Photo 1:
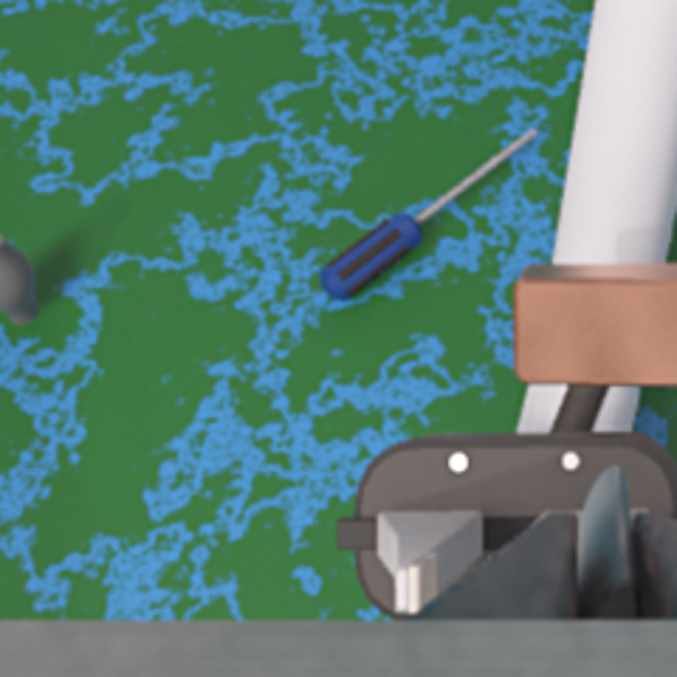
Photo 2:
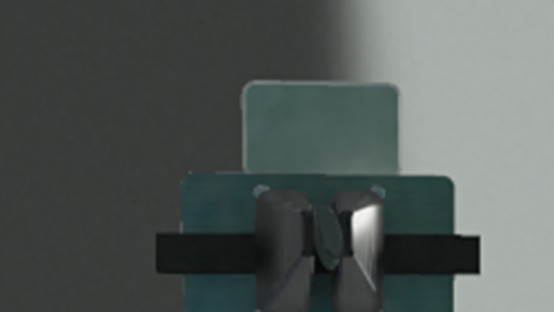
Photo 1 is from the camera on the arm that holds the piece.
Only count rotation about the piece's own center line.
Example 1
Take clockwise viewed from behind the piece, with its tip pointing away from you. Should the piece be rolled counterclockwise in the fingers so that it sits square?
Yes
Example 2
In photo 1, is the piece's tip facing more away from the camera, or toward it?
Away
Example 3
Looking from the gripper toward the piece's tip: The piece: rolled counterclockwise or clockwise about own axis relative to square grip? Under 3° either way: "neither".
Clockwise
